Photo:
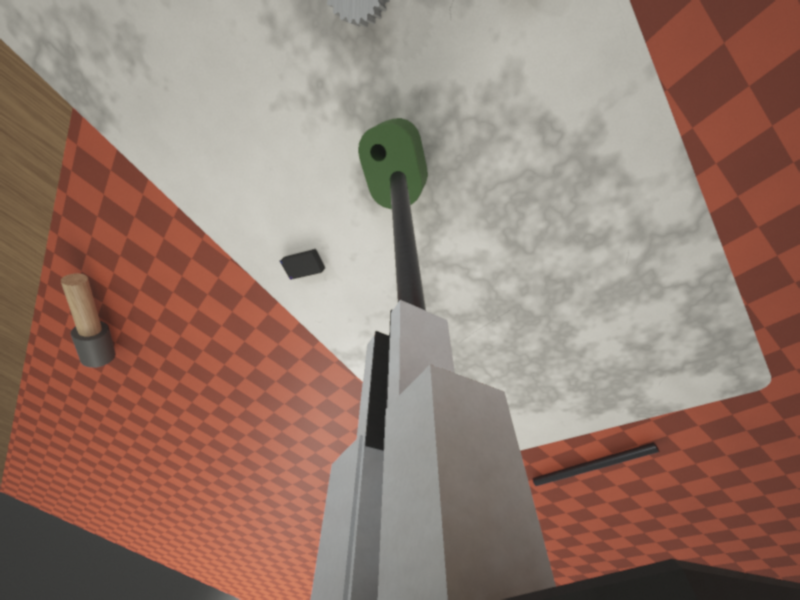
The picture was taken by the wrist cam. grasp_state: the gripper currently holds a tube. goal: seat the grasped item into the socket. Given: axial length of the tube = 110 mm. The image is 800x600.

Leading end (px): (398, 179)
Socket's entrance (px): (378, 152)
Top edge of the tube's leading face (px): (398, 171)
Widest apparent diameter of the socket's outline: 18 px
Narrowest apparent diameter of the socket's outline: 16 px
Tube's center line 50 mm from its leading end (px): (404, 241)
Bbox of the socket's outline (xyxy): [370, 143, 386, 161]
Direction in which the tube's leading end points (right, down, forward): [-0.07, -0.68, 0.73]
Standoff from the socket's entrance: 14.0 mm
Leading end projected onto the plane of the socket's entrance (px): (403, 171)
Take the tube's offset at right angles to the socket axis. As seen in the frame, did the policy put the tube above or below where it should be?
Below
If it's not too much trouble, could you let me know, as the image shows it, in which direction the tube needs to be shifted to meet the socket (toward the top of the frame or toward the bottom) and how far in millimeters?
Toward the top of the frame, 8.2 mm
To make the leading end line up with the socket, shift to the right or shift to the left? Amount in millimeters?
Left, 12.3 mm
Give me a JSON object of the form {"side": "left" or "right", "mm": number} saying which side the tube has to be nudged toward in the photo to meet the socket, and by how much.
{"side": "left", "mm": 12.3}
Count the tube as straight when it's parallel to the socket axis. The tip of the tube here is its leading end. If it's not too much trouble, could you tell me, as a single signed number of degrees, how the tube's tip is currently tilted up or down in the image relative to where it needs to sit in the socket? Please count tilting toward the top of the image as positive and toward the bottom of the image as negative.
+9°
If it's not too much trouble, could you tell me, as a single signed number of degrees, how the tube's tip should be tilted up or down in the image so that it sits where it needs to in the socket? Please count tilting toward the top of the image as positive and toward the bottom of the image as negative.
-9°
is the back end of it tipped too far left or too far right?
right
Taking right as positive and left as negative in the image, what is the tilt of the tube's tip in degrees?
-14°
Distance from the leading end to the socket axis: 14.8 mm
